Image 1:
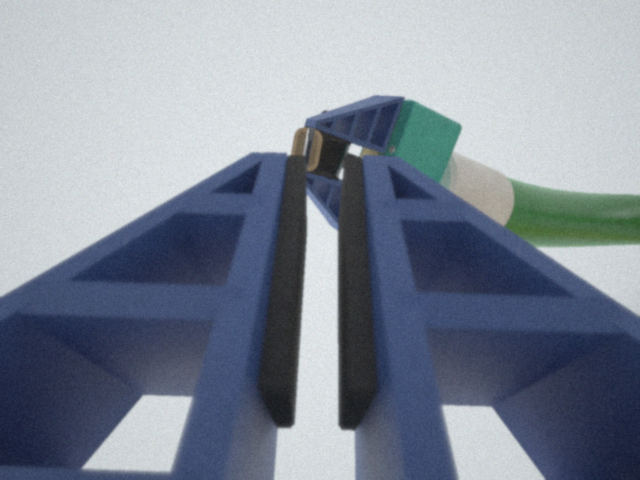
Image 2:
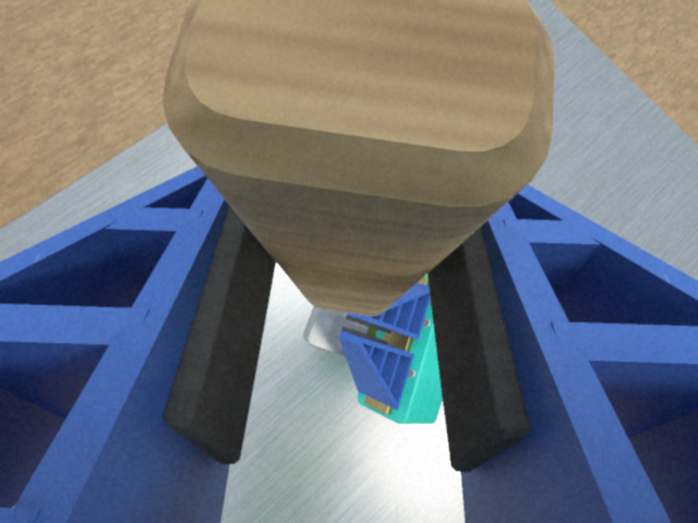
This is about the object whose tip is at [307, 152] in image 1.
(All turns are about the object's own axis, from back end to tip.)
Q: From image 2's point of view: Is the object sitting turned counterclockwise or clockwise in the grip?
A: clockwise
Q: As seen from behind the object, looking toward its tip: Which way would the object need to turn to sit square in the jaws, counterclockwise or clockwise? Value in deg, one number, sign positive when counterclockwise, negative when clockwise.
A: 7
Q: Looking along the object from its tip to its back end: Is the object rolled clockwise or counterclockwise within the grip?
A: counterclockwise
